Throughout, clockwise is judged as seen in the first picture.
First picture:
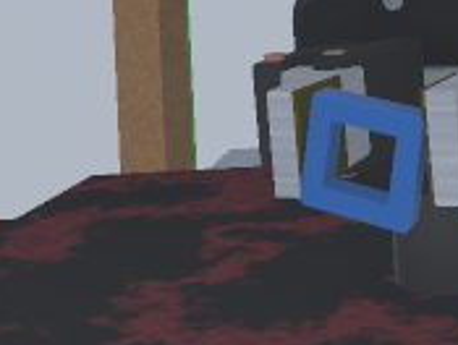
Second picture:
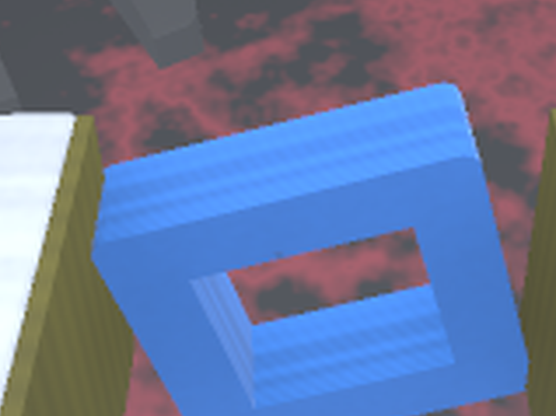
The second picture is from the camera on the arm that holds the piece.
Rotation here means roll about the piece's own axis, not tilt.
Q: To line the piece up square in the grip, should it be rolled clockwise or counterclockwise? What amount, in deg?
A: Counterclockwise, 14°
